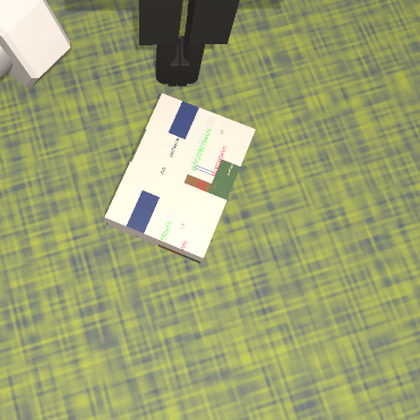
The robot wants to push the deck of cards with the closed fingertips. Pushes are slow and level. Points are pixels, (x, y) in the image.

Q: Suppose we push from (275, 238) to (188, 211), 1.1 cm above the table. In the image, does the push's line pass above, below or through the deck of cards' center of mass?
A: Below it

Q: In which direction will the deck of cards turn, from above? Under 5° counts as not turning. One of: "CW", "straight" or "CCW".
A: CW
